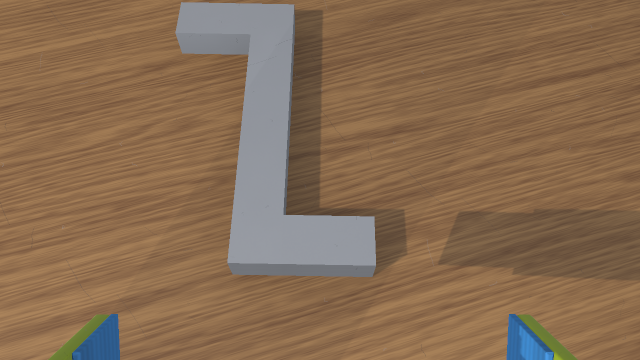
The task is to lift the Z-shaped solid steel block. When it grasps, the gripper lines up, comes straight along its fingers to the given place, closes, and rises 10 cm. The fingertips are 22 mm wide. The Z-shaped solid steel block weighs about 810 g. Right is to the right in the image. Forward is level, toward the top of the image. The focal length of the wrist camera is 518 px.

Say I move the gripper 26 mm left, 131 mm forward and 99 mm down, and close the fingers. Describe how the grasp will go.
It's held firmly, and lifts cleanly.

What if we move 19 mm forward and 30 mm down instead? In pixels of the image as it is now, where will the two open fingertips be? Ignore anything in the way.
[164, 307] and [463, 307]

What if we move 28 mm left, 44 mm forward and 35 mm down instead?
[95, 238] and [368, 239]
